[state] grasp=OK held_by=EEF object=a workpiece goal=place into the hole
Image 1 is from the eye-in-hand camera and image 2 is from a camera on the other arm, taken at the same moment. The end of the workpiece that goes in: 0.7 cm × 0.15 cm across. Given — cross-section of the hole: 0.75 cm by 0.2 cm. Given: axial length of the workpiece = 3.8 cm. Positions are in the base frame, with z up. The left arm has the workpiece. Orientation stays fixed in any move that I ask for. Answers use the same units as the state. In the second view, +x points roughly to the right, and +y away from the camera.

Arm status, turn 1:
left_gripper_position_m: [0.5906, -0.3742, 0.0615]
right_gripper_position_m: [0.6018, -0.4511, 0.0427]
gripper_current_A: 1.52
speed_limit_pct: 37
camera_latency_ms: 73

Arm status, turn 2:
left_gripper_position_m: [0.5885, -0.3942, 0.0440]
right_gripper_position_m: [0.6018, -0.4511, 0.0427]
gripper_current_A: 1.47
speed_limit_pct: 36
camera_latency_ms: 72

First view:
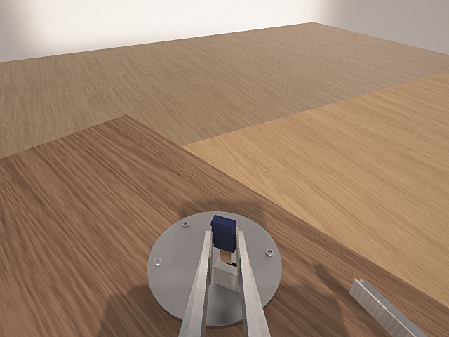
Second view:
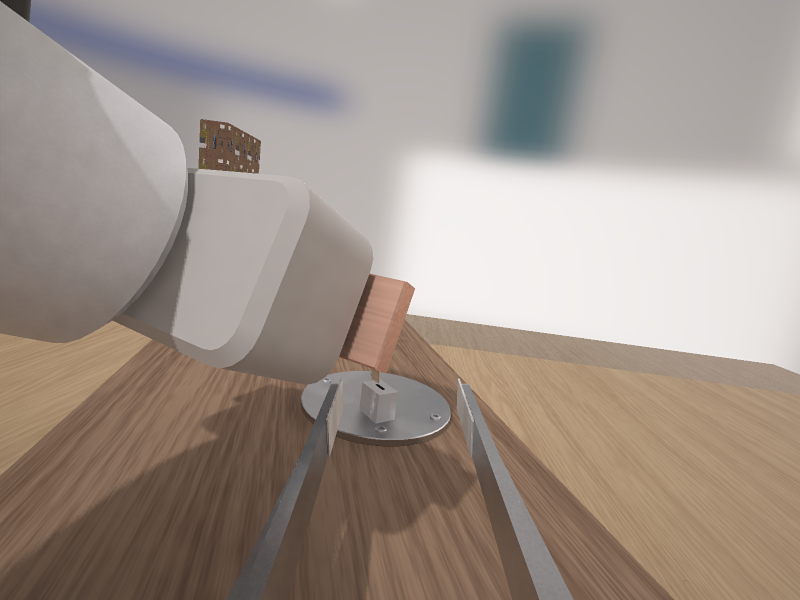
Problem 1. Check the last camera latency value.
72 ms
